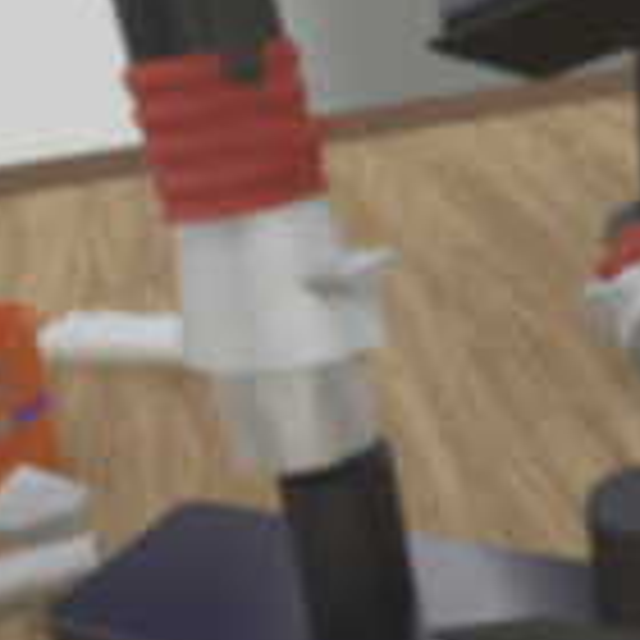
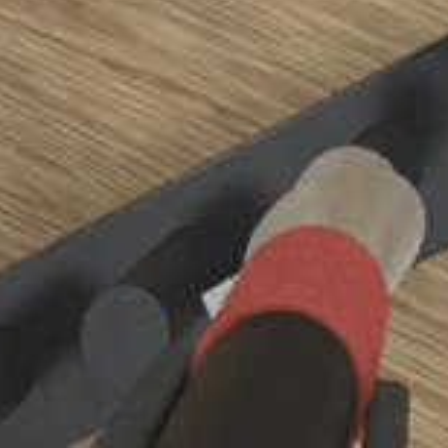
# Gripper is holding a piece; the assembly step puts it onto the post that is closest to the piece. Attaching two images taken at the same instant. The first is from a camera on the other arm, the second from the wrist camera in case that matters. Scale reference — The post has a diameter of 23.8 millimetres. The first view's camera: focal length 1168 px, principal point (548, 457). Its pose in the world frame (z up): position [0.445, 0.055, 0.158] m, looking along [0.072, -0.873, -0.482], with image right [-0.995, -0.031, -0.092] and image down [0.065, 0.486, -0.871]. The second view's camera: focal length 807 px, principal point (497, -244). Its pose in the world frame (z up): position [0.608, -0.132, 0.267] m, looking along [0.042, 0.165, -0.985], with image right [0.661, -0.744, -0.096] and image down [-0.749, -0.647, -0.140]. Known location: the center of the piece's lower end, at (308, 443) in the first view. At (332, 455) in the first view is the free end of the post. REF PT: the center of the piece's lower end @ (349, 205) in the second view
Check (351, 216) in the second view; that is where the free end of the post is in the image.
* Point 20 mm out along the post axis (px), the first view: (313, 363)
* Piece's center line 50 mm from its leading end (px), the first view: (243, 187)
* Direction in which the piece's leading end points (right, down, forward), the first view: [0.15, 0.91, 0.39]
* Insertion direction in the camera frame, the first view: [0.09, 0.87, 0.48]
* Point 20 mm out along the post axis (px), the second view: (327, 252)
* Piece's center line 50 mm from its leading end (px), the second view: (306, 317)
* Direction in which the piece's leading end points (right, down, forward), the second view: [-0.02, 0.12, 0.99]
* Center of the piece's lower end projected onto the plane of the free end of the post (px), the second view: (354, 199)
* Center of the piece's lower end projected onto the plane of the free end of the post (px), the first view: (312, 461)
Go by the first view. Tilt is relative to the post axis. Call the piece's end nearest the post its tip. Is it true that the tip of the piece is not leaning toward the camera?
No
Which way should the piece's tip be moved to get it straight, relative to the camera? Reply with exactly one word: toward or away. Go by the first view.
away
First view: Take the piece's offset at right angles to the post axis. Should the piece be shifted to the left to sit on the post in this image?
No
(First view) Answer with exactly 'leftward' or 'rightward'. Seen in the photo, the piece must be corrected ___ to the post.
rightward
